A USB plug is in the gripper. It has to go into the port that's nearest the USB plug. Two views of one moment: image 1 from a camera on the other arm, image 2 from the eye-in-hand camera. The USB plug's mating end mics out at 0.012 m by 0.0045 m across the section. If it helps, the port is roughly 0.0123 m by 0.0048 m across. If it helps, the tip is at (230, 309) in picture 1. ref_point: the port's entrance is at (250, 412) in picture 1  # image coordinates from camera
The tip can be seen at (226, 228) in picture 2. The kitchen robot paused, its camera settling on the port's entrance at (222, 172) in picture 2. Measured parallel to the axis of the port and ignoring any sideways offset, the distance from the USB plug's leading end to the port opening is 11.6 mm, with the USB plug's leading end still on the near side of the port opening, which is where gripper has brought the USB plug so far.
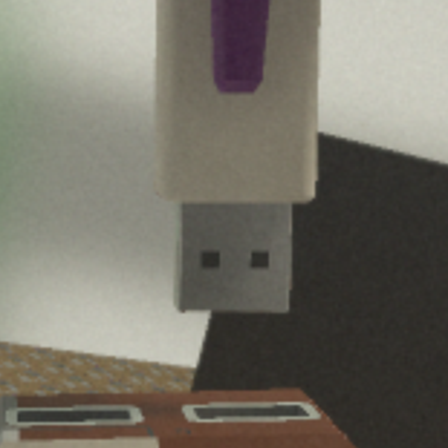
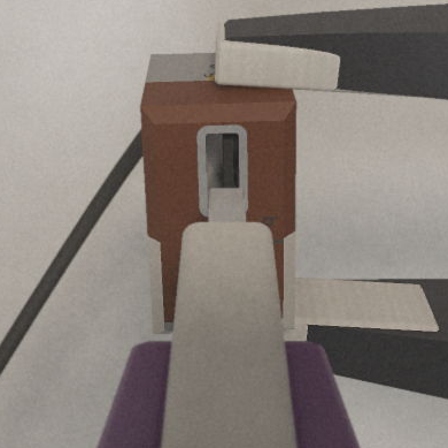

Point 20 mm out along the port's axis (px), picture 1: (253, 232)
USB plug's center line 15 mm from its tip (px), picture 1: (233, 170)
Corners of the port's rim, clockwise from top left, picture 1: (191, 407), (300, 405), (310, 416), (198, 419)
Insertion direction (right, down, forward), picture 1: [0.00, 0.99, 0.16]
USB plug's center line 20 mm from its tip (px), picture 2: (227, 326)
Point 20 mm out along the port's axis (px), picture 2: (227, 247)
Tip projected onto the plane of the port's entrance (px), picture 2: (224, 186)
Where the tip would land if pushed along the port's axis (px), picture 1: (228, 413)

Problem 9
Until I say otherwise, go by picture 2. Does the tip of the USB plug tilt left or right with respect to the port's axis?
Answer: Right

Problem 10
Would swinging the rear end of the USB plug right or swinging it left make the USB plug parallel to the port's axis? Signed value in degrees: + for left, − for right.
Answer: -2

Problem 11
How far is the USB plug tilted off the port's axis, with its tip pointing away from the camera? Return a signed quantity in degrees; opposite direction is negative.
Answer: +1

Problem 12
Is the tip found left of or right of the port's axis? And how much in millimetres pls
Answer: 0.1 mm right

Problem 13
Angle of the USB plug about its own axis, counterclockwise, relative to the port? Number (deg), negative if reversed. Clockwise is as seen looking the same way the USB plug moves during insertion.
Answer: -1

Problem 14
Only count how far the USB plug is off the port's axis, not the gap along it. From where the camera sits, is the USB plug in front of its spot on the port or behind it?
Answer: behind
